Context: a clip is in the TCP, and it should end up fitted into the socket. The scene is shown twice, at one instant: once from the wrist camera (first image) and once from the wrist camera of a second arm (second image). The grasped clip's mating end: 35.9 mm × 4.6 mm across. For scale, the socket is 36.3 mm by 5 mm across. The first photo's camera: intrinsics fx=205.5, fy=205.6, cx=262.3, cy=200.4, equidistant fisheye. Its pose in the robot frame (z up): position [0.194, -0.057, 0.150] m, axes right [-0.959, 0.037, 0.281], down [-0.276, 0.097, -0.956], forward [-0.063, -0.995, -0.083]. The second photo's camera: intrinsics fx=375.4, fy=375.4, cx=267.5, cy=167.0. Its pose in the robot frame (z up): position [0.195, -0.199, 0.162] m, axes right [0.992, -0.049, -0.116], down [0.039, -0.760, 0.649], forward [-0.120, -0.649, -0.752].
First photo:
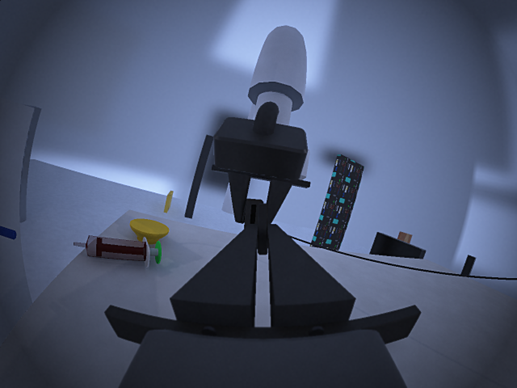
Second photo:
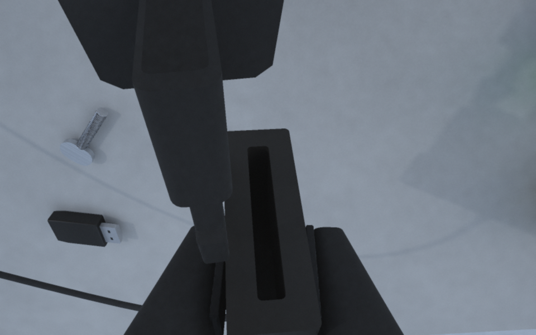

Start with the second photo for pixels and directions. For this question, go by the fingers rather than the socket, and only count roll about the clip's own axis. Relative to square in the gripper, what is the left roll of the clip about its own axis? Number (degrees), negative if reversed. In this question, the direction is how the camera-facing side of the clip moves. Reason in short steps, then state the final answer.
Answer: Across its leading end, its midline runs from (198, 189) to (221, 186)
Square in the fingers, that would run from (198, 189) to (221, 186)
So it's rolled about 0°
So: 0
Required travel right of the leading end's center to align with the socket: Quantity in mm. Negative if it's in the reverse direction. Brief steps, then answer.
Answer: Leading end at (210, 187), socket at (263, 211)
Gap along the axis ≈ 4.6 mm
Pushed straight in, it lands at (212, 200)
Its miss has a component of 50.4 px left
Scale that way ≈ 4.85 px/mm
Offset = 50.4 / 4.85 = 10.4 mm
So: 10.4
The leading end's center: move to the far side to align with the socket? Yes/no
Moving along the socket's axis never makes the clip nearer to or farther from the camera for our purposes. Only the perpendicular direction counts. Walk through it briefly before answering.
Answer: Leading end at (210, 187), socket at (263, 211)
Gap along the axis ≈ 4.6 mm
Pushed straight in, it lands at (212, 200)
Its miss has a component of 15.7 px to the far side
Scale that way ≈ 4.05 px/mm
Offset = 15.7 / 4.05 = 3.9 mm
So: no
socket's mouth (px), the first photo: (252, 222)
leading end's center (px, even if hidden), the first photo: (262, 227)
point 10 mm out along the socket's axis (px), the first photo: (251, 222)
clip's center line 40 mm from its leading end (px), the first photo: (262, 229)
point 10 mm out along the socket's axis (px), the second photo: (264, 182)
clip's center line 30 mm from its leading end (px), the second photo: (188, 59)
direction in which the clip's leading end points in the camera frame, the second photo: [-0.02, 0.63, 0.78]
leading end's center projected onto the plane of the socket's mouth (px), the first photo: (262, 227)
